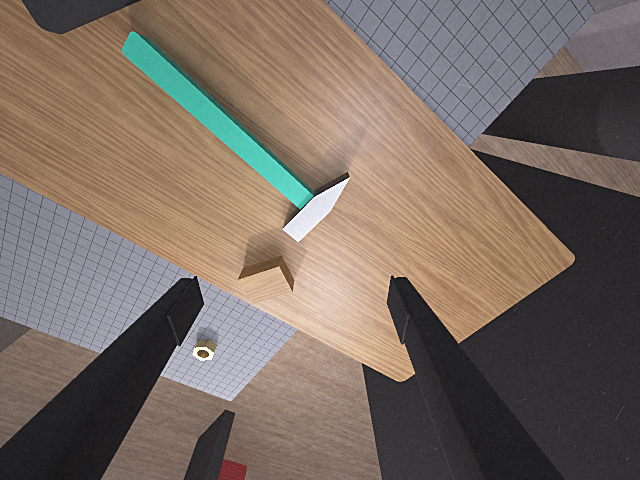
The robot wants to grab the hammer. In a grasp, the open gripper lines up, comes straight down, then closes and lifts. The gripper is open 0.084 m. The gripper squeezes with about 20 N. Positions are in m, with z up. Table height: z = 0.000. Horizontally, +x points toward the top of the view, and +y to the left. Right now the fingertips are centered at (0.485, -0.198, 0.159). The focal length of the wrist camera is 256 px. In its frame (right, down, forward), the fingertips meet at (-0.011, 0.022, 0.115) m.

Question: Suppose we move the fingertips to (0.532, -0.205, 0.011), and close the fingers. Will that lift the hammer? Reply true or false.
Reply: false
